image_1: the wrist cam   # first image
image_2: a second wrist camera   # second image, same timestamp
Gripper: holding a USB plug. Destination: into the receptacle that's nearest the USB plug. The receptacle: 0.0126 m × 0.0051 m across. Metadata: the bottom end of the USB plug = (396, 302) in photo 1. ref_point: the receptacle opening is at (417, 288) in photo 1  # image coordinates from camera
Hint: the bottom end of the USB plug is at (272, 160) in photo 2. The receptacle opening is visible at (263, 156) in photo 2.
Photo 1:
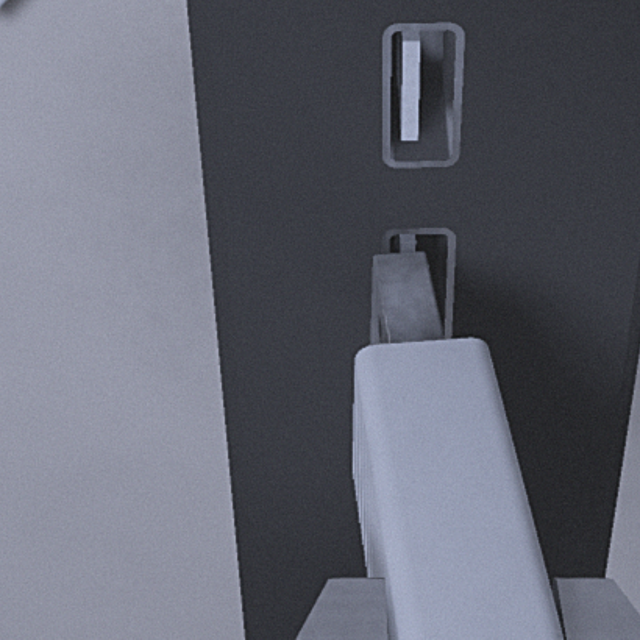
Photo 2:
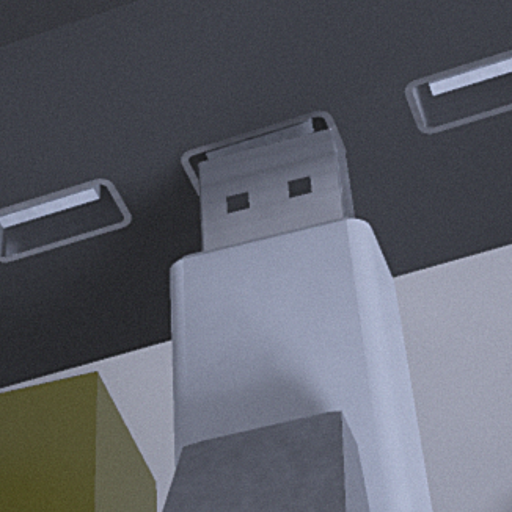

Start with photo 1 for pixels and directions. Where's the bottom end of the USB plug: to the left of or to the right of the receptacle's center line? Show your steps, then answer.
Tip at (396, 302), receptacle at (417, 288)
Gap along the axis ≈ 3.2 mm
Pushed straight in, it lands at (395, 278)
Its miss has a component of 21.6 px to the left
Scale that way ≈ 11.23 px/mm
Offset = 21.6 / 11.23 = 1.9 mm
=> left

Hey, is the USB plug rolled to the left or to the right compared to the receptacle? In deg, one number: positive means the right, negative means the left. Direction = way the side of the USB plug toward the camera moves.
1

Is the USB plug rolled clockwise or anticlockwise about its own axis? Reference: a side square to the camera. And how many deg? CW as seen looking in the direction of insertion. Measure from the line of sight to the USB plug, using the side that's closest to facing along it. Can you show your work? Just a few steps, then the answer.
Across its tip, its midline runs from (371, 304) to (422, 300)
Square to the camera, that would run from (371, 307) to (422, 297)
So it's rolled about 10° clockwise
=> 10 degrees clockwise

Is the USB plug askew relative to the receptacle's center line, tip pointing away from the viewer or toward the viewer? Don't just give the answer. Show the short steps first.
If it were straight, the USB plug would be seen about 42° from end-on
It's seen about 45° from end-on
Its tail end leans 45 - 42 = 3° away from the viewer, so its tip points toward the viewer
=> toward

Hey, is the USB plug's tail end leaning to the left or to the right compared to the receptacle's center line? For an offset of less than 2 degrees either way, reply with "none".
right

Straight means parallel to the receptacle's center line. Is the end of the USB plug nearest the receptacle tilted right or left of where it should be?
left

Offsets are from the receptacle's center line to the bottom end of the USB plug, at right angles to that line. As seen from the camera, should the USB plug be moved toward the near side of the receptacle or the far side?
far

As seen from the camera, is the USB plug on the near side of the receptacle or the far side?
near
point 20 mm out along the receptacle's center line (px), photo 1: (430, 458)
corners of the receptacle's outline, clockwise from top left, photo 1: (389, 234), (448, 233), (444, 339), (388, 340)
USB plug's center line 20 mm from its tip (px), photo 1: (432, 485)
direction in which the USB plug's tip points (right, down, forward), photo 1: [-0.10, -0.63, 0.77]
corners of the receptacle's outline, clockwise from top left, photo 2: (186, 156), (322, 114), (340, 155), (206, 195)
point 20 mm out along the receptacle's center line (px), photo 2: (283, 328)
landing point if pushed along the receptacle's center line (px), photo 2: (269, 136)

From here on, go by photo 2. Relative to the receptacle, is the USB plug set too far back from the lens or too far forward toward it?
Too far forward toward the lens, 2.2 mm.

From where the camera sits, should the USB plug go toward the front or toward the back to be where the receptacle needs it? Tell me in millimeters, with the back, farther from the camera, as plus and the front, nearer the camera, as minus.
+2.2 mm
